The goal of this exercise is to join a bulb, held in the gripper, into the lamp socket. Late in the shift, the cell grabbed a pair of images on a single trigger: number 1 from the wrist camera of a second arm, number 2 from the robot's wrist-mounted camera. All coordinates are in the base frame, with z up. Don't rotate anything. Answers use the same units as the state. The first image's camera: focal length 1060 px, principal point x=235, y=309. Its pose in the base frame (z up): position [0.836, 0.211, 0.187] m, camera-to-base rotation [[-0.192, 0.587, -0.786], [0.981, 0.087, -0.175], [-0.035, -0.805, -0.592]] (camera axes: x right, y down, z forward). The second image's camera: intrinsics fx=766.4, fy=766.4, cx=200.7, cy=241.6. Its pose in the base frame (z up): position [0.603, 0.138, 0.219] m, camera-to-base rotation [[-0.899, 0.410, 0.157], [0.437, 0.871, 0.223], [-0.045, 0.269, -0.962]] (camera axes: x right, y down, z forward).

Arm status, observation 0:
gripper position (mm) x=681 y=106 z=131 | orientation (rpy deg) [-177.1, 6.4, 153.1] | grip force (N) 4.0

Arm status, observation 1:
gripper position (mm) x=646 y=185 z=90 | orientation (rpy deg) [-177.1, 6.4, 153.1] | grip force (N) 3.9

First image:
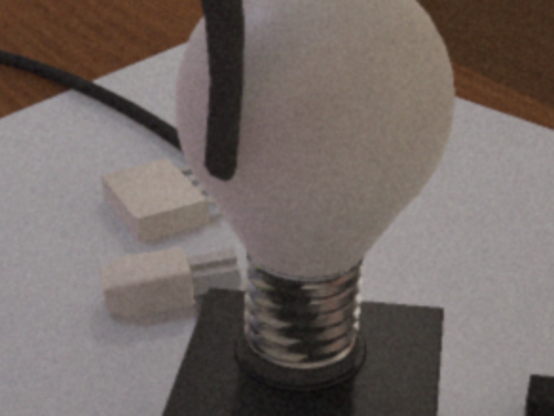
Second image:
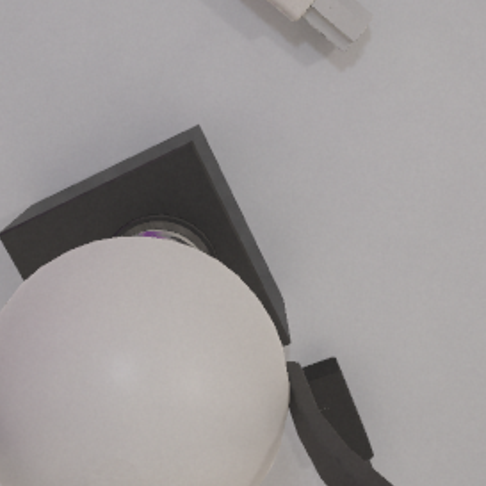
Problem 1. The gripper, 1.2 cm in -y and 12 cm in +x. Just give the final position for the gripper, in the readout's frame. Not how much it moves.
x=766 y=173 z=90
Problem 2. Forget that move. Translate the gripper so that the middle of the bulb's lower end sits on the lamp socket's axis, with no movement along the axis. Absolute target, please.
x=646 y=185 z=90
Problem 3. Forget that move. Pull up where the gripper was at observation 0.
x=681 y=106 z=131
